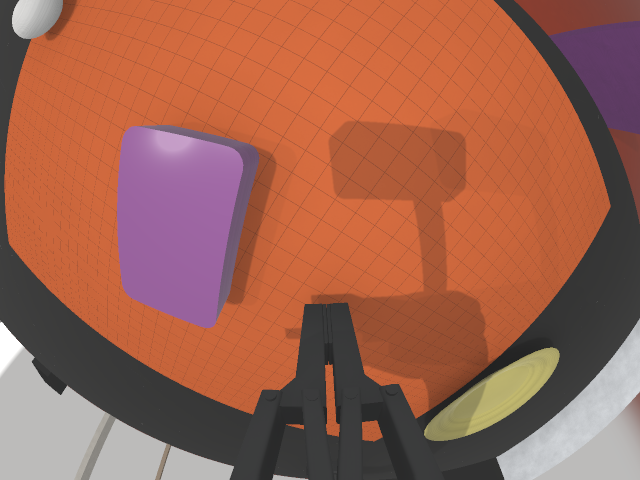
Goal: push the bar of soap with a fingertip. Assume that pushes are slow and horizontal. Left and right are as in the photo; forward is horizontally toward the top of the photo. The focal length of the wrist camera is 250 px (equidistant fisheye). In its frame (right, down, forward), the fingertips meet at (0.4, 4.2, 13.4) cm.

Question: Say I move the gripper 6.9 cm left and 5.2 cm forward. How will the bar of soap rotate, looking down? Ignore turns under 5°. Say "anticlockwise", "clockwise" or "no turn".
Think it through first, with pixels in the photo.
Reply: The push goes from (326, 315) to (187, 229).
In the photo, it goes mostly left.
The center of mass is at (178, 228).
The push's line passes through the center of mass.
Pushing left, through the center of mass, slides it with almost no turn.
Answer: no turn
